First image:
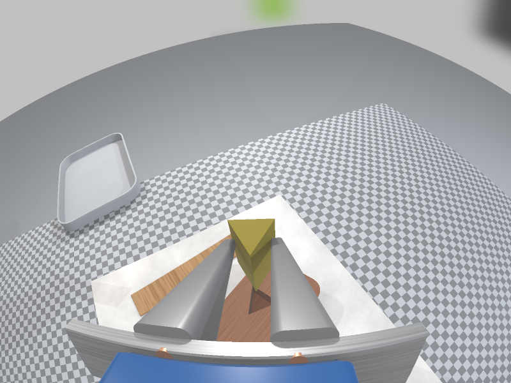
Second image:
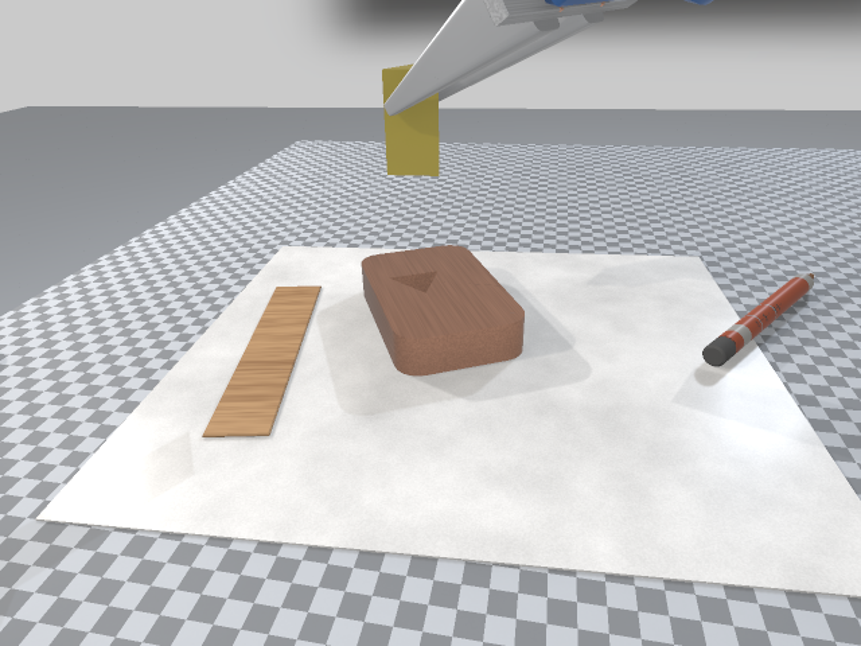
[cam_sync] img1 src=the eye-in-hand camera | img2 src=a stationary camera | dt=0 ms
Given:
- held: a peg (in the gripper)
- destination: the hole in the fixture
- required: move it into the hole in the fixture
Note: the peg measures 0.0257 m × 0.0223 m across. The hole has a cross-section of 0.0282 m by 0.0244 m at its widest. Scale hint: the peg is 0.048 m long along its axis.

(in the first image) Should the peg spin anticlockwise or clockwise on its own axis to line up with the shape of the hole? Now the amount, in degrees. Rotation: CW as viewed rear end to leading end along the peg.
clockwise, 36 degrees
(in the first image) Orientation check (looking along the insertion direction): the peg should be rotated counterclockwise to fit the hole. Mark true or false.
False
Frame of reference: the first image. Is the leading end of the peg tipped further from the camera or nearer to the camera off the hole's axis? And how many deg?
further, 1 degree
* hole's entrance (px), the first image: [259, 300]
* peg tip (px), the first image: [256, 271]
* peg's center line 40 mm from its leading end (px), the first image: [251, 239]
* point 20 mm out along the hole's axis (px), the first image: [258, 292]
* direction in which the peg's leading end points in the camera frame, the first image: [0.07, 0.69, 0.72]
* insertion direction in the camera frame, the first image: [0.07, 0.69, 0.72]
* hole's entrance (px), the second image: [417, 280]
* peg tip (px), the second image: [415, 171]
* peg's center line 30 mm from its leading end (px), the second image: [413, 108]
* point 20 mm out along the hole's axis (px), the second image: [416, 246]
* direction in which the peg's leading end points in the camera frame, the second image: [0.02, 0.87, 0.49]
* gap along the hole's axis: 60 mm
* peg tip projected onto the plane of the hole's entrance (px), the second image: [419, 280]
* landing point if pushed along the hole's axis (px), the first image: [260, 301]
